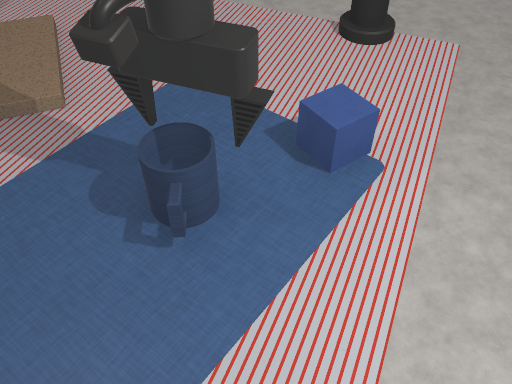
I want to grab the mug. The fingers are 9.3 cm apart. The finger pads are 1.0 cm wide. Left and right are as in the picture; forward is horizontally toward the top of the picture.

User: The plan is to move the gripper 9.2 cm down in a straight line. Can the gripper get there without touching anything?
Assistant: No
